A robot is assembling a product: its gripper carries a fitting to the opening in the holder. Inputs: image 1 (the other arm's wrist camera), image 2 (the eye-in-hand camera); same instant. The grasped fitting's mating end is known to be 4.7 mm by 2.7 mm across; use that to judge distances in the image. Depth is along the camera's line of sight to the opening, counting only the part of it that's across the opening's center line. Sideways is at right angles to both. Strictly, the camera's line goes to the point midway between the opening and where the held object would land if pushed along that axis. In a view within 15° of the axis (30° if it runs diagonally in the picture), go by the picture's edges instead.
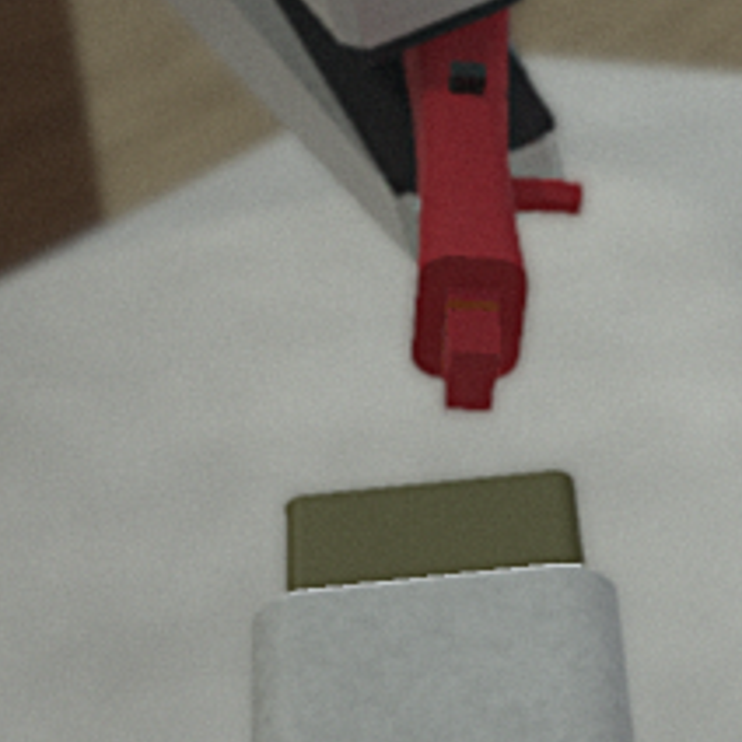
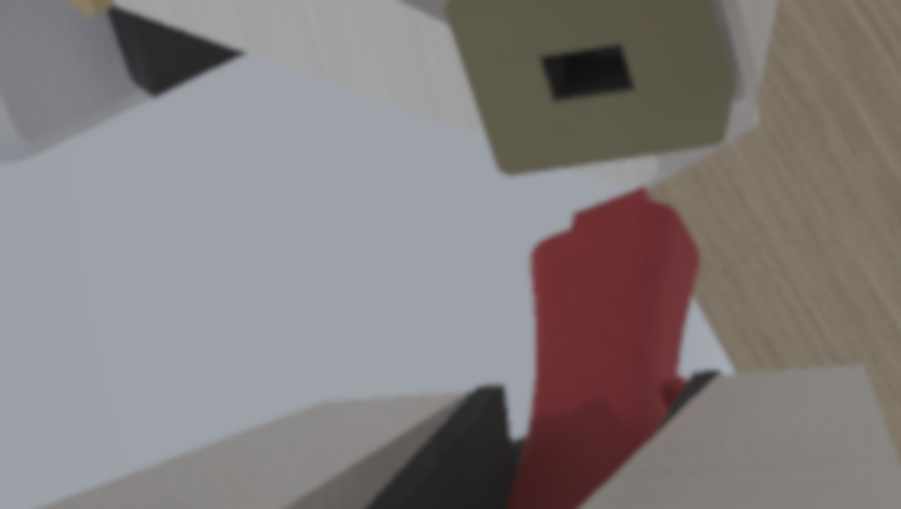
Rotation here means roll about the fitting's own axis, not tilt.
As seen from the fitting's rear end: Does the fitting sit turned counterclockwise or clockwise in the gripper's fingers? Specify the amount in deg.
counterclockwise, 16°
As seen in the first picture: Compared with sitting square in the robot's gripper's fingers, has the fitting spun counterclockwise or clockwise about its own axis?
clockwise
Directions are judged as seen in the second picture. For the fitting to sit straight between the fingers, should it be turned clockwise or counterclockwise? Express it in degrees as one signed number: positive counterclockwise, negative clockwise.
-16
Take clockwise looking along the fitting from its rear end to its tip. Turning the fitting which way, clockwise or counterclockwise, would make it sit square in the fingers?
clockwise
